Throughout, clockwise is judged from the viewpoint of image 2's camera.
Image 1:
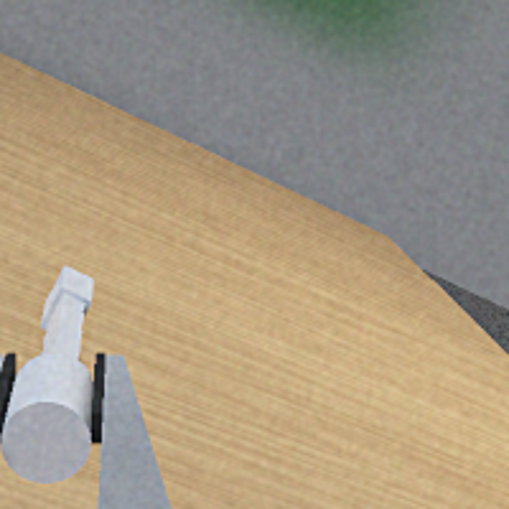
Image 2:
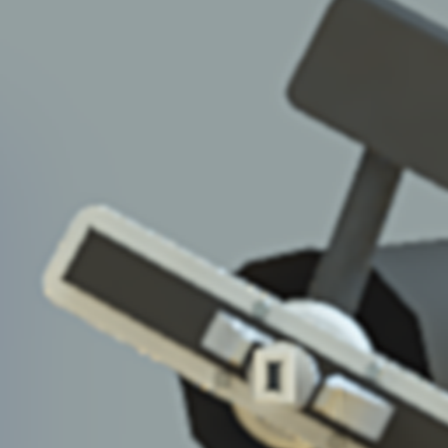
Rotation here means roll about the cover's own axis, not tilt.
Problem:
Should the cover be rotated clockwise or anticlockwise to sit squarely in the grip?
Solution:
clockwise

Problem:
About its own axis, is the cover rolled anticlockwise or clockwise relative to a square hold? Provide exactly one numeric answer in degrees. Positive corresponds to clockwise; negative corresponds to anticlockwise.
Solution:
-27.1
